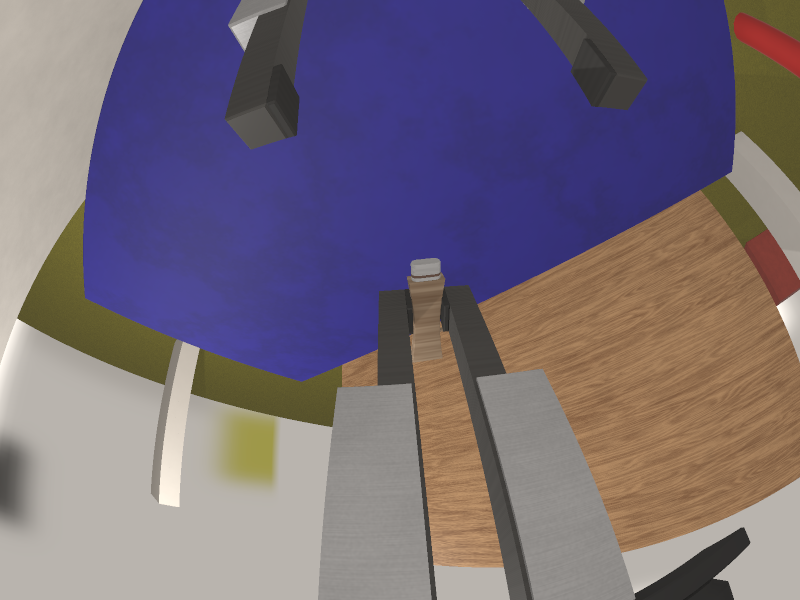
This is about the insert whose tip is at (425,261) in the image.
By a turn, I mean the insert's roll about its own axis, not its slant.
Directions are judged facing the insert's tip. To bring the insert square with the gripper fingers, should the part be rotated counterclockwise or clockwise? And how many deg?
6° clockwise
